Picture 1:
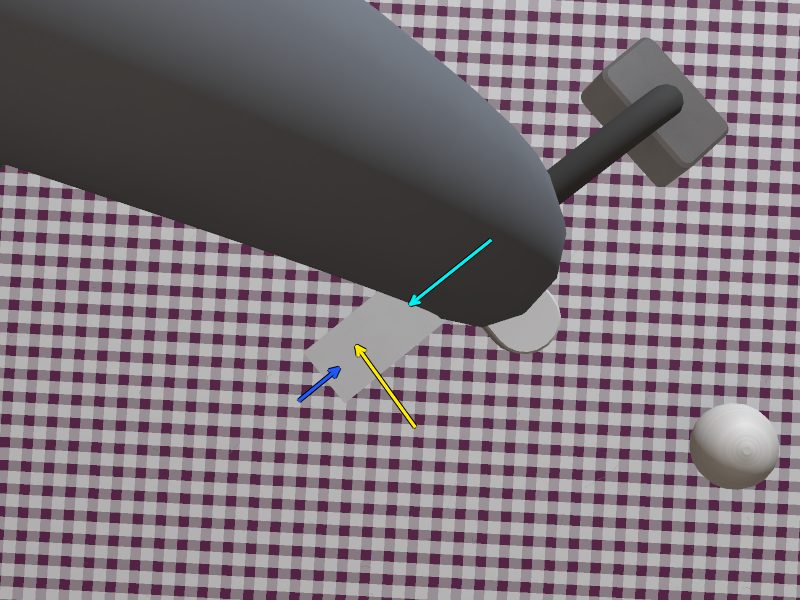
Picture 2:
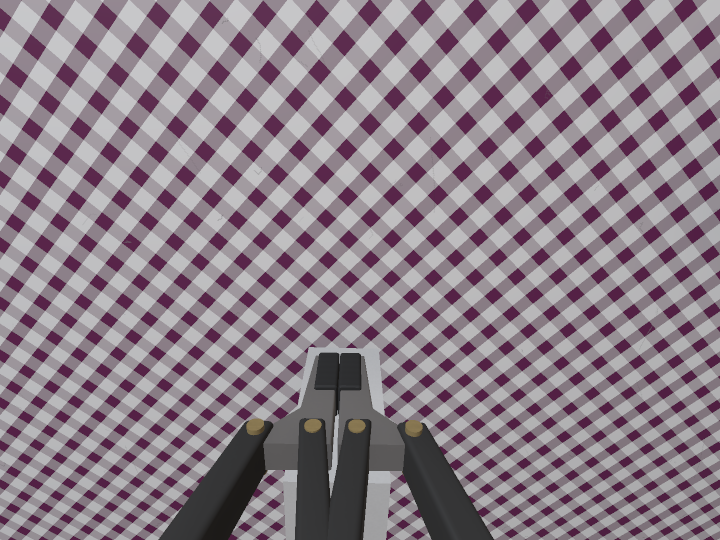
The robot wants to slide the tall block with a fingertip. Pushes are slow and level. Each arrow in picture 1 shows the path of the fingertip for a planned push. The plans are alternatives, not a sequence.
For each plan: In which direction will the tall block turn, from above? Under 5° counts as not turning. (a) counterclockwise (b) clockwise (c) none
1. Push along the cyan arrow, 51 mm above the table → c
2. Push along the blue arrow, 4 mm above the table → c
